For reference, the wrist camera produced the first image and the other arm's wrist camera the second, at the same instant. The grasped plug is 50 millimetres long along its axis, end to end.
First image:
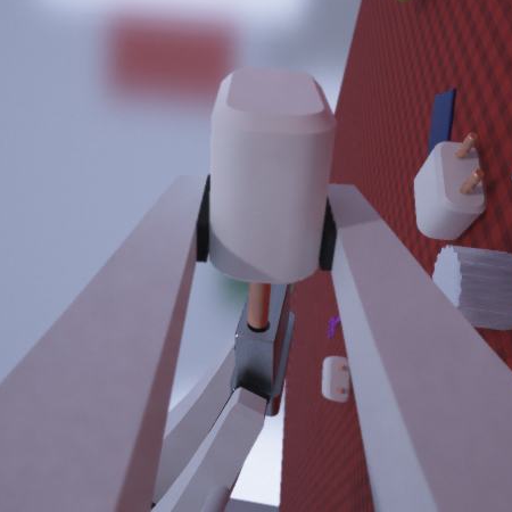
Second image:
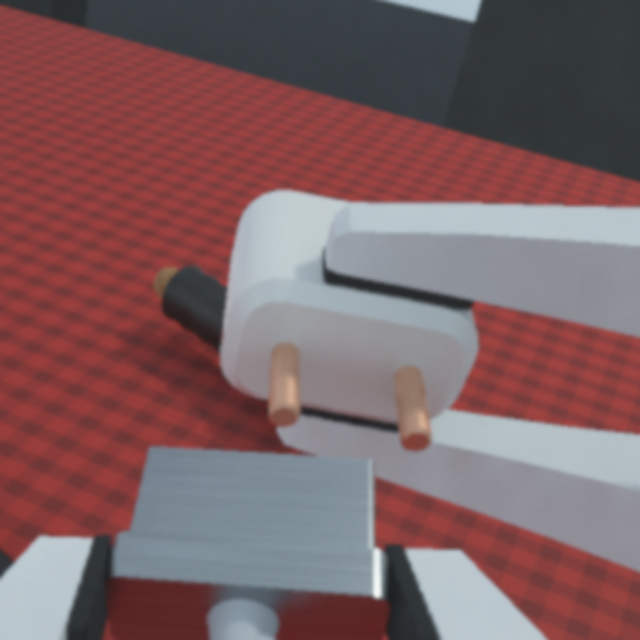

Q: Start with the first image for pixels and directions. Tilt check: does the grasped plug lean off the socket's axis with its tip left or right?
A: Left
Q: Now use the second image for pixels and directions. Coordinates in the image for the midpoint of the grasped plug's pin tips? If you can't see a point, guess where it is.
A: [350, 429]
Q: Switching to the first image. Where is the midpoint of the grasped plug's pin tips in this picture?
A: [257, 294]
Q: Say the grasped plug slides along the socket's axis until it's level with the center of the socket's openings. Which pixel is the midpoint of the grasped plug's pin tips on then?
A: [257, 331]
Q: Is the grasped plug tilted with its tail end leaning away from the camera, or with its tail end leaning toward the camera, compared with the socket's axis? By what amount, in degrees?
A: Away, 2 deg
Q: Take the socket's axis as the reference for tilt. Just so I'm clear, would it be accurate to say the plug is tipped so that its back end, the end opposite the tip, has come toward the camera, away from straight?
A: No
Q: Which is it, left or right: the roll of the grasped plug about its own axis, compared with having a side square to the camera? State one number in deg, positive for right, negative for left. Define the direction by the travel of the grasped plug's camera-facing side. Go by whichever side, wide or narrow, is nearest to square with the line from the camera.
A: 2
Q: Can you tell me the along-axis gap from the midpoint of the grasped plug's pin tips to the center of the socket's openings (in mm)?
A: 11.4 mm
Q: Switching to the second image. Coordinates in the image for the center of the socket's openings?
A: [258, 479]
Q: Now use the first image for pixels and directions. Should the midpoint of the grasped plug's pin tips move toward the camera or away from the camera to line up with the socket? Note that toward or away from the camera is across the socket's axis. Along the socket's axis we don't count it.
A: Away
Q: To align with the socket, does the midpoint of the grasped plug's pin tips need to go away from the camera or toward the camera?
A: Away
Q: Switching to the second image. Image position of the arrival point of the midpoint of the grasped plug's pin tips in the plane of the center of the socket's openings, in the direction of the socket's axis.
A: [349, 486]
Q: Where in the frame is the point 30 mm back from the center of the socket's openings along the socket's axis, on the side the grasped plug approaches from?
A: [273, 346]
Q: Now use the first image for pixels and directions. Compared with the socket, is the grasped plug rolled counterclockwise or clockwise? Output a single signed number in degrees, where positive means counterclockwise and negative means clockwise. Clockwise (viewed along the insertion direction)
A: 11
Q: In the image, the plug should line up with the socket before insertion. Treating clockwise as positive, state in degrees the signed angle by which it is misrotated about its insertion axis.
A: -11°
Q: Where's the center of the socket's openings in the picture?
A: [265, 299]
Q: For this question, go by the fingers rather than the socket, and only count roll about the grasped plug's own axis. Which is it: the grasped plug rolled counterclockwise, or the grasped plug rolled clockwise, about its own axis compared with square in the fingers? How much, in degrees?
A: 0 deg
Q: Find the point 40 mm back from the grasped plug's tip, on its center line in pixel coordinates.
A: [269, 134]
